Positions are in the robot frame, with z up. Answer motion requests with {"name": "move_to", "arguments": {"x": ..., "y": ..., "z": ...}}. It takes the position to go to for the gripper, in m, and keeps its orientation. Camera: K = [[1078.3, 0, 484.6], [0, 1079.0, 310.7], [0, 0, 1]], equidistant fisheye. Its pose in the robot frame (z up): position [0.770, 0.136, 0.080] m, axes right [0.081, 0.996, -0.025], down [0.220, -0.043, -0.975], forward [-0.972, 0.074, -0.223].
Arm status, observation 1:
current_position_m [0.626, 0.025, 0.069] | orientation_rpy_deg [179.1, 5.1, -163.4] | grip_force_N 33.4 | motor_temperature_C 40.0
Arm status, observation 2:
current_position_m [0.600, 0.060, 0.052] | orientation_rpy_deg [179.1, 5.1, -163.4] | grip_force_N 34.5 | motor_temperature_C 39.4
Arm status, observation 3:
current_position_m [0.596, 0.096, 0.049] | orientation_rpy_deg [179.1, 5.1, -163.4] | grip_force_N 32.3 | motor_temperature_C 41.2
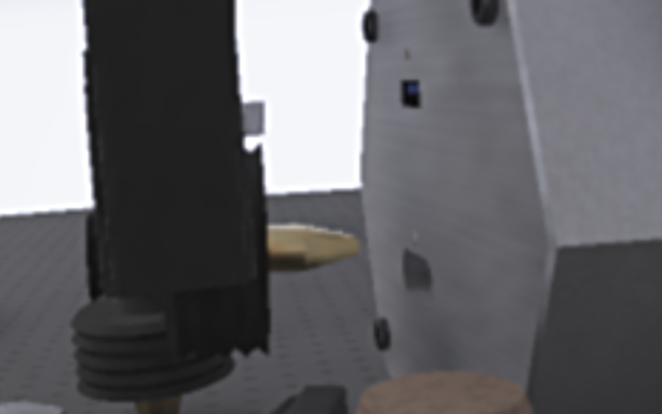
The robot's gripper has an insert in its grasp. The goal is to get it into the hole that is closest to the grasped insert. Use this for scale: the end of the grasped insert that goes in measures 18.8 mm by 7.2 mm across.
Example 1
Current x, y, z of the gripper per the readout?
[0.596, 0.096, 0.049]
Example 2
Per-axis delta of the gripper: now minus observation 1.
[-0.030, 0.071, -0.020]
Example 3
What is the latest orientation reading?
[179.1, 5.1, -163.4]
